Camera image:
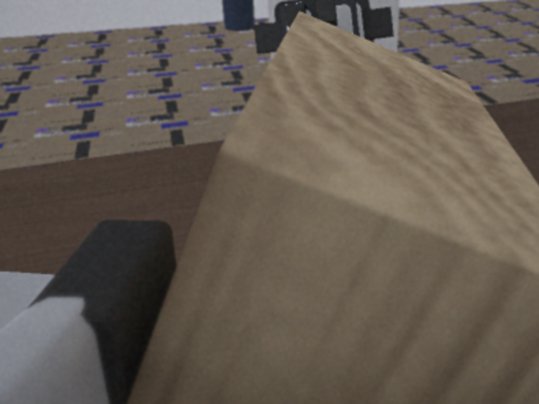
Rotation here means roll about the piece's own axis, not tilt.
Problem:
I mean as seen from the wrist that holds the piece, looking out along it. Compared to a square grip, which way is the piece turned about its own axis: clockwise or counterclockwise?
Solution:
clockwise

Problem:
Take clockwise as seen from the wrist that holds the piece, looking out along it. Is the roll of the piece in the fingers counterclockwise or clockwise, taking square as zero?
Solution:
clockwise

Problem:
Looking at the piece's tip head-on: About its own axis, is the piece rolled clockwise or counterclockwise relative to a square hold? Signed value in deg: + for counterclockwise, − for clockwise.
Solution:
23
